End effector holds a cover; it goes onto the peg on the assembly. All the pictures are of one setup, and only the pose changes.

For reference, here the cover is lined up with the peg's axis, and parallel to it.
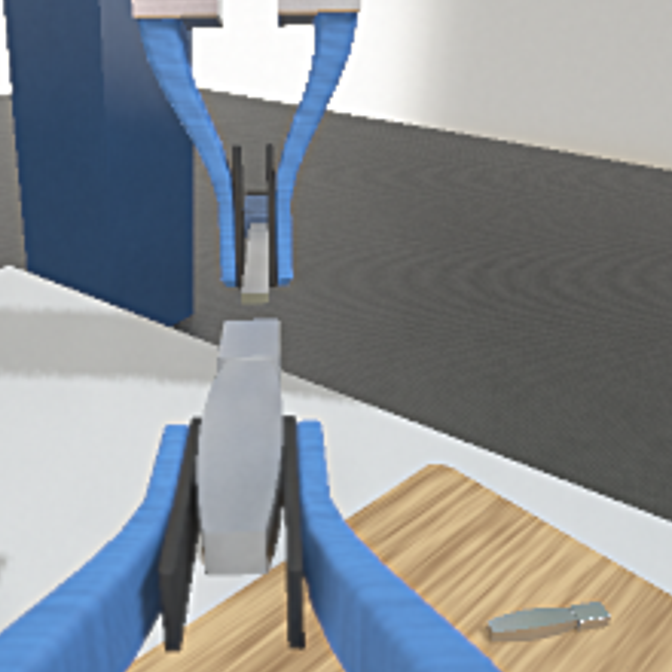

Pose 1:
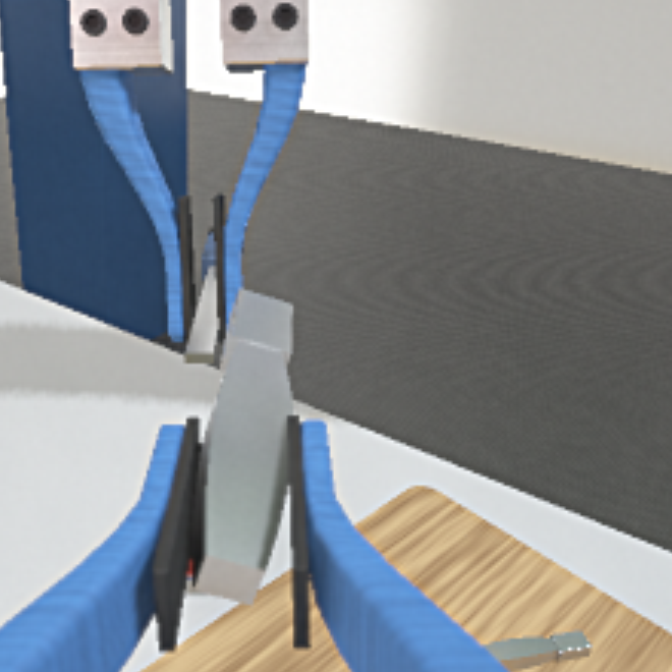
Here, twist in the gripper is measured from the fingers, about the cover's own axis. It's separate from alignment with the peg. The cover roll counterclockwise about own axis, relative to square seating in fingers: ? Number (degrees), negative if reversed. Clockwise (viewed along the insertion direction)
-19

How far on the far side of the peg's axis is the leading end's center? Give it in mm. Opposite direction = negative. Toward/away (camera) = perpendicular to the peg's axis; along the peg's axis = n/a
-16
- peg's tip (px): (199,358)
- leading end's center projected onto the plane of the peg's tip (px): (262,287)
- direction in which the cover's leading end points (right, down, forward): [0.04, -0.40, 0.92]

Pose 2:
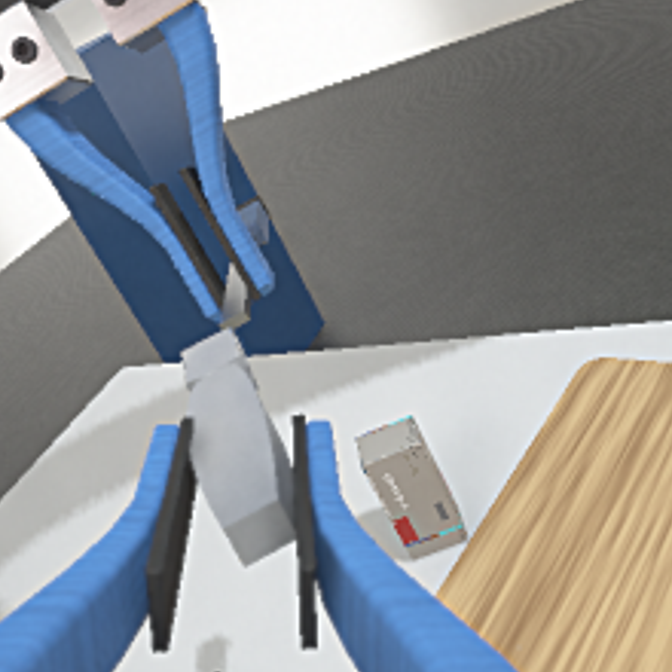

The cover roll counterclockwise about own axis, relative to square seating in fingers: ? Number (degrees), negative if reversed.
24

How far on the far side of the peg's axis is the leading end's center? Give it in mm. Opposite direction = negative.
2
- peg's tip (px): (234,322)
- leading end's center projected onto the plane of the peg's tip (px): (218,330)
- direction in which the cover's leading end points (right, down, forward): [-0.15, -0.18, 0.97]

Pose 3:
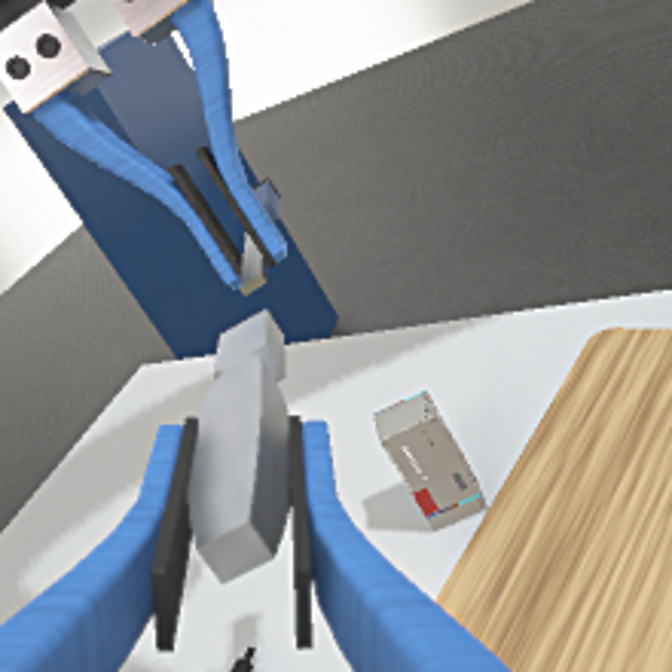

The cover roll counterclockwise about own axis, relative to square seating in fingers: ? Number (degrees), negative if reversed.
29

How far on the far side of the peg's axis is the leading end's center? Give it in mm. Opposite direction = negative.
1
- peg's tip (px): (252,285)
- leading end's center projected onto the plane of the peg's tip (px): (255,290)
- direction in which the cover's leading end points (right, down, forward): [0.01, -0.27, 0.96]

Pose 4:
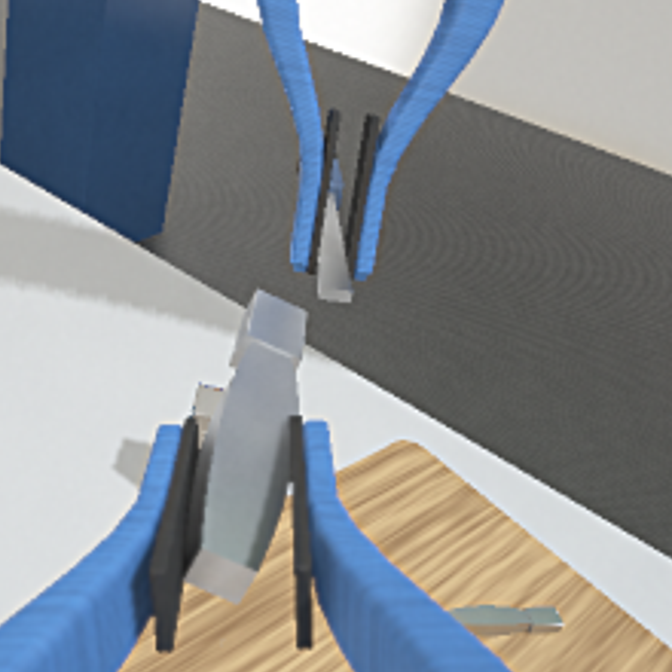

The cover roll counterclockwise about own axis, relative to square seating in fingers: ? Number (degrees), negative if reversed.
-27

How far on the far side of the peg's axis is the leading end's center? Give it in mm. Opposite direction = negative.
3
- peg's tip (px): (335,295)
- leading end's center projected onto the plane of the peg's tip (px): (275,313)
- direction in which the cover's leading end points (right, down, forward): [0.10, -0.38, 0.92]

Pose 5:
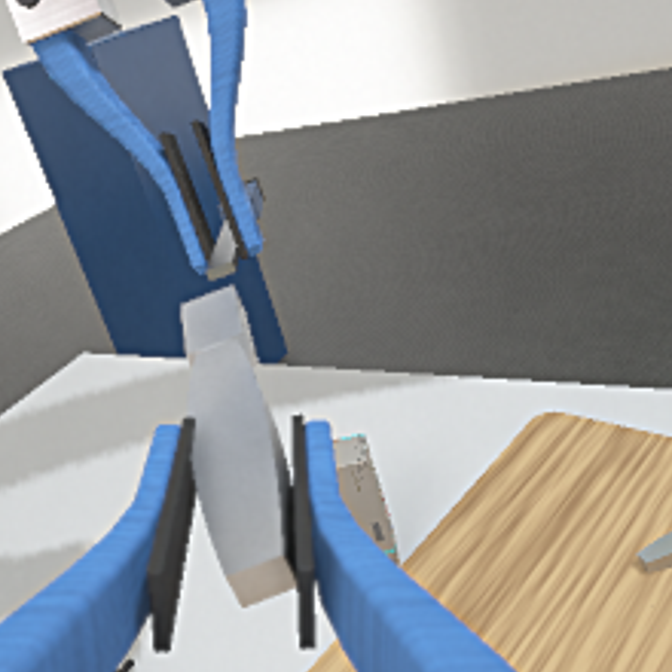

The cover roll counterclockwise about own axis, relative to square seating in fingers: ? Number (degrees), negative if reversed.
18

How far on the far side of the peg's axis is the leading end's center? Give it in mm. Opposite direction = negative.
1
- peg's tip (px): (220,271)
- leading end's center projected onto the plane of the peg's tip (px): (222,279)
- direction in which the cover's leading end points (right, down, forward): [-0.15, -0.41, 0.90]

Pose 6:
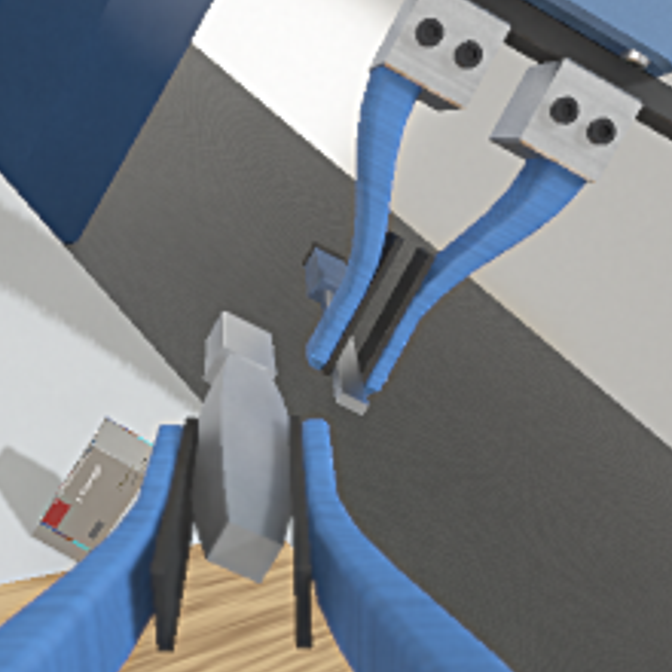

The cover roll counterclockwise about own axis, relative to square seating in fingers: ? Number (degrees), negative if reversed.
-30

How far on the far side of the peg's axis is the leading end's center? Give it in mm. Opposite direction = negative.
-14
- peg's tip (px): (352,404)
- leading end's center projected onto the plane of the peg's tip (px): (239,335)
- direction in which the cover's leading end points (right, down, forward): [-0.05, -0.27, 0.96]
